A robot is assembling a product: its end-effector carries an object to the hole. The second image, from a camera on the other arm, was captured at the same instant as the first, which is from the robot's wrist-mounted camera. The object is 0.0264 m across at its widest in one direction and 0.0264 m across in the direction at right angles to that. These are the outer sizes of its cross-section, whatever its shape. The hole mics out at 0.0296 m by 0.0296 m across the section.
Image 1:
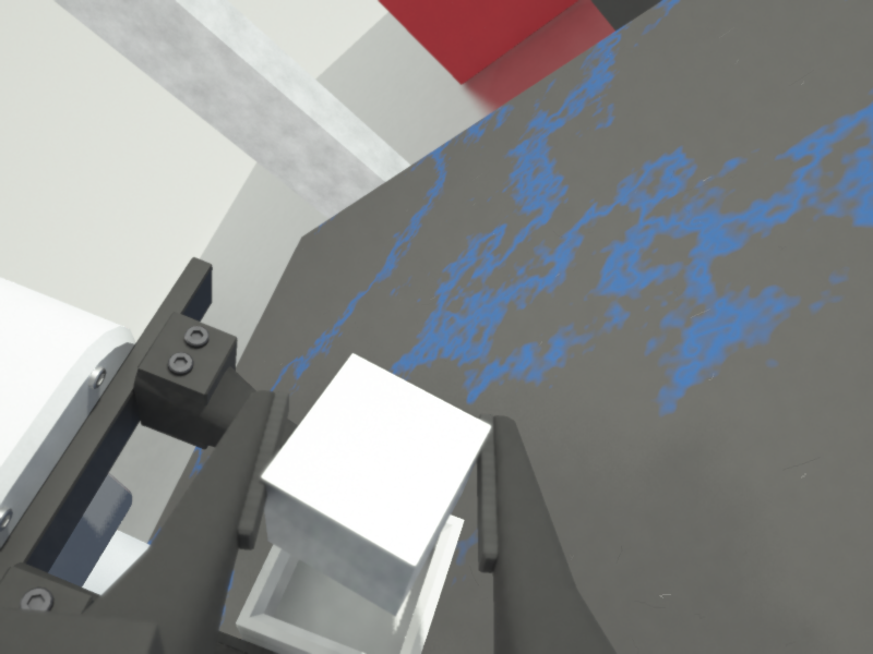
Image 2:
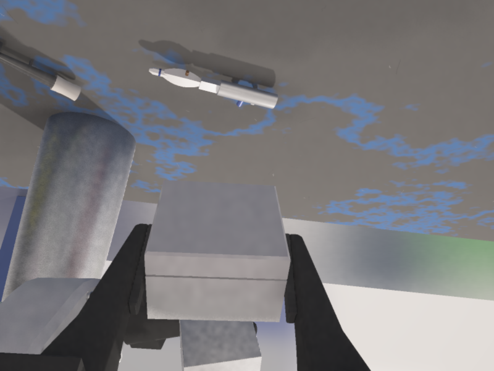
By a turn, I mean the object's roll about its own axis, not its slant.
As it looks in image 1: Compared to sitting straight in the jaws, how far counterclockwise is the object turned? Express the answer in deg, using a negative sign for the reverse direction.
-24

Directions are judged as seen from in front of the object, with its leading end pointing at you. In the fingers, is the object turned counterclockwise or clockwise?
counterclockwise

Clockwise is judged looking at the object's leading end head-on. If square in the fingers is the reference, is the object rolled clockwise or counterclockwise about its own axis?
counterclockwise

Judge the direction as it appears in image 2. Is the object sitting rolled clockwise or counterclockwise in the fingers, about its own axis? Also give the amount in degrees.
counterclockwise, 24°
